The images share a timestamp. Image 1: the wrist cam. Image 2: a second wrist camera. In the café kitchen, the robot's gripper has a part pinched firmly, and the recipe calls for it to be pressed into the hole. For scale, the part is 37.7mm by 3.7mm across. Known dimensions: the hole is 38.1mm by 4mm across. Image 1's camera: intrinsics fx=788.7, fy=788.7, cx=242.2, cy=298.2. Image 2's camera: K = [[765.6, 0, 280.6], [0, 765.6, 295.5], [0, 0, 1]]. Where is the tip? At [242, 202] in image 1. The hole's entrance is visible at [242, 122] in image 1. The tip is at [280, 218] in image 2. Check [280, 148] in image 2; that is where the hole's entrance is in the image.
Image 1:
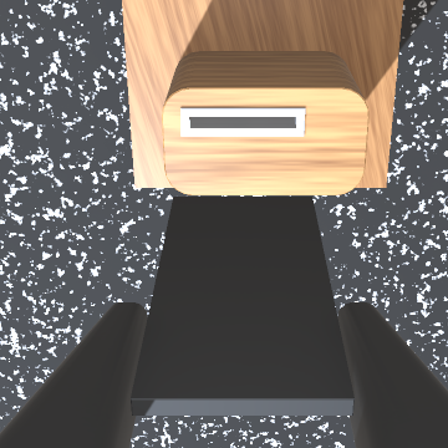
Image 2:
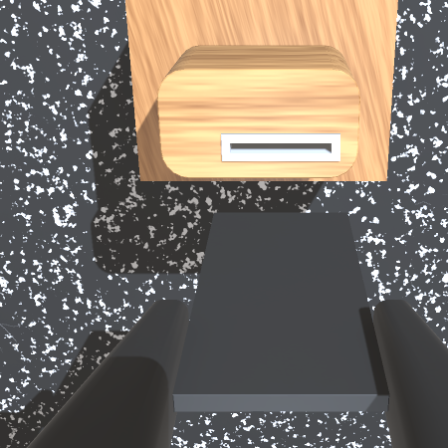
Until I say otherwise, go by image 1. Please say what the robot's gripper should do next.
It's lined up and straight, so push it straight in.
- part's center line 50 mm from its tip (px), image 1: [242, 288]
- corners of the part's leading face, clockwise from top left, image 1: [173, 196], [312, 196], [311, 208], [174, 208]
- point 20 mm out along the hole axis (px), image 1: [242, 139]
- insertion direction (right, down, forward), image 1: [0.00, -0.48, 0.88]
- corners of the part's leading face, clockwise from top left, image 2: [214, 212], [347, 212], [347, 224], [214, 224]
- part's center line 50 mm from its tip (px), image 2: [280, 295]
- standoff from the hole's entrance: 75.9 mm
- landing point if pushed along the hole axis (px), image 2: [280, 148]
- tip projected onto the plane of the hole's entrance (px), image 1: [242, 122]
